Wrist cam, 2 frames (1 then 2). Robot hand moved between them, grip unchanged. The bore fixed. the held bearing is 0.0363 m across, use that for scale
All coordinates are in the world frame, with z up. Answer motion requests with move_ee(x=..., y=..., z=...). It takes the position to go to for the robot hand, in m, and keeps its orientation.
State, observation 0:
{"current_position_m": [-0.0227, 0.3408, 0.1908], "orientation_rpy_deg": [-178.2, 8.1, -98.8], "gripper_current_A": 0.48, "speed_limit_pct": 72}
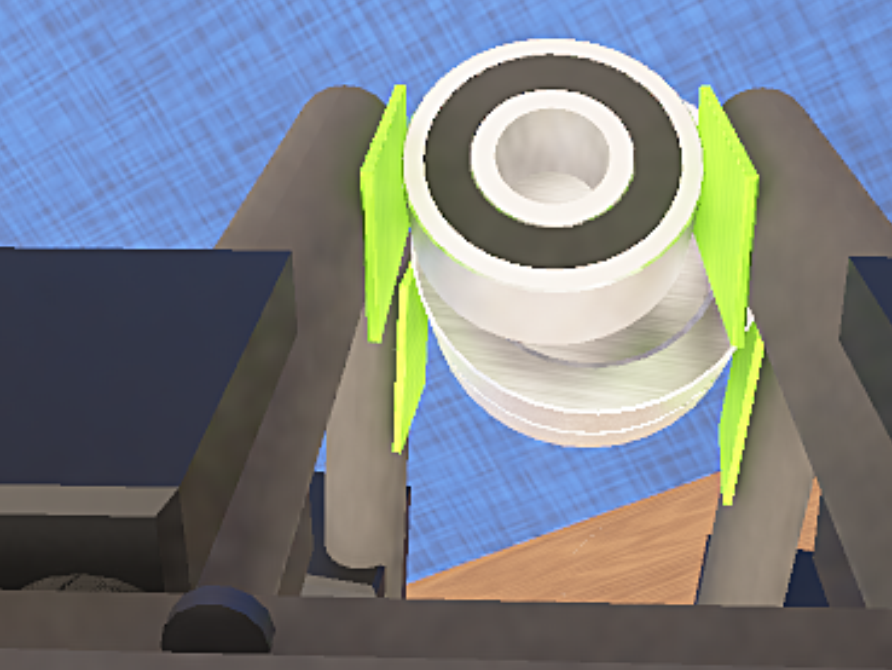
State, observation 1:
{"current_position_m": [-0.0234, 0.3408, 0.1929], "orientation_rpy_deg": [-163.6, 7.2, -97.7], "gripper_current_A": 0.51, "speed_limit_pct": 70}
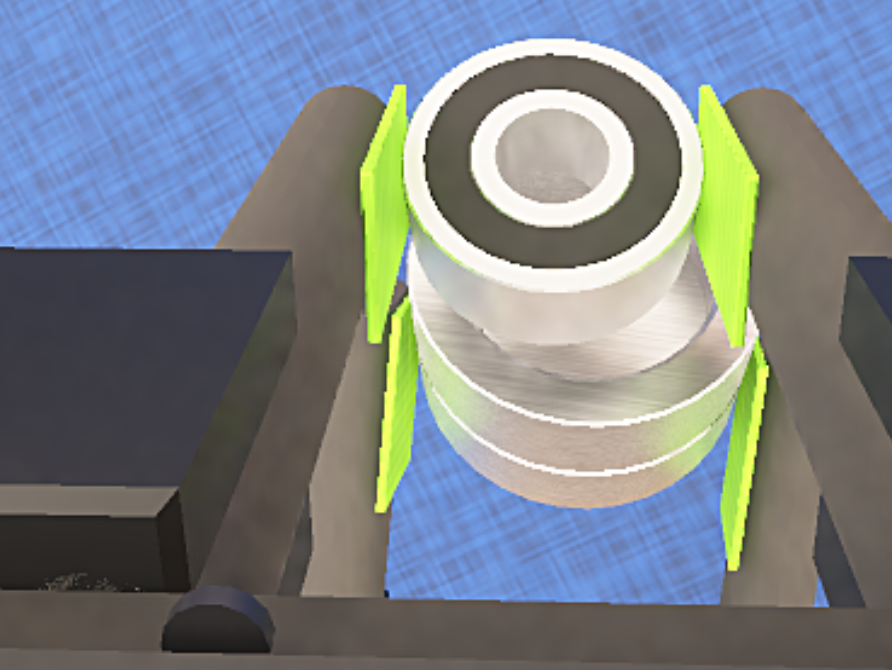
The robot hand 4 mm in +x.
move_ee(x=-0.0194, y=0.3408, z=0.1929)
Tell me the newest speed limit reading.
70%
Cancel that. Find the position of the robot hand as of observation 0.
[-0.0227, 0.3408, 0.1908]
